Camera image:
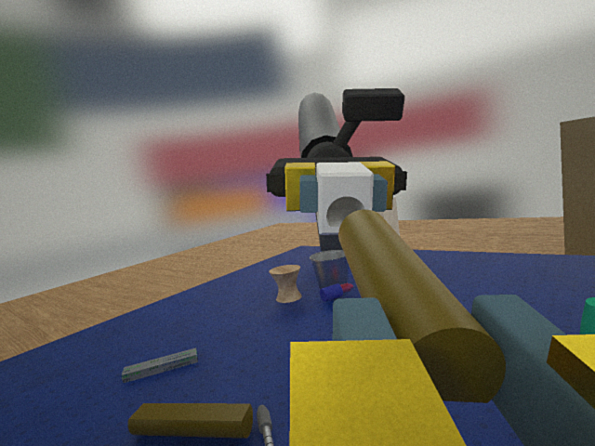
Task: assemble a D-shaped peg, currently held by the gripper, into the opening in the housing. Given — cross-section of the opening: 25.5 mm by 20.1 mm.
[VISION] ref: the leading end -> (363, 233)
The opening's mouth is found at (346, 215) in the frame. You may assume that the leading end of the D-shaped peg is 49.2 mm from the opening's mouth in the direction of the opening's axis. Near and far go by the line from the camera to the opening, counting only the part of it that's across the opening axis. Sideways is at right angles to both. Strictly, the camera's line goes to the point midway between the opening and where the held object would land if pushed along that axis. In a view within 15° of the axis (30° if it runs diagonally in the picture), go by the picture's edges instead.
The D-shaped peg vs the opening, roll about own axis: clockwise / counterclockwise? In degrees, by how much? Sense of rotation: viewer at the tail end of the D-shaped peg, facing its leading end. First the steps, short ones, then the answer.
Across its leading end, its midline runs from (338, 231) to (387, 235)
Matched to the opening, that would run from (338, 234) to (388, 232)
So it's rolled about 5° clockwise
Final answer: Clockwise, 5°
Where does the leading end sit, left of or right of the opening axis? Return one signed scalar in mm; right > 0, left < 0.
+4.5
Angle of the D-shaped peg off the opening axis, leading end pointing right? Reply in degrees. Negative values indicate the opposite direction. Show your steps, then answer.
Leading end at (363, 233)
50 mm back along its center line: (389, 276)
If it were straight, that would be at (385, 276)
The difference has a component of 4.3 px right
At about 2.77 px/mm, that's 4.3 / 2.77 = 1.6 mm
Its tail end leans asin(1.6 / 50) = 2° that way, so its leading end points left
Final answer: -2
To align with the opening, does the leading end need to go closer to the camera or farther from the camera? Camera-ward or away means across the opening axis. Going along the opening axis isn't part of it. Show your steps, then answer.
Leading end at (363, 233), opening at (346, 215)
Gap along the axis ≈ 49.2 mm
Pushed straight in, it lands at (351, 208)
Its miss has a component of 4.4 px closer to the camera
Scale that way ≈ 1.5 px/mm
Offset = 4.4 / 1.5 = 2.9 mm
Final answer: Farther
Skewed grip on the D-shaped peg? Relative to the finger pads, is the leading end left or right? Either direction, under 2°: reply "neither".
neither
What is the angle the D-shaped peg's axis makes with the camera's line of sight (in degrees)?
22°
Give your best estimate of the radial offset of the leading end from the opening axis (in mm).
5.4 mm
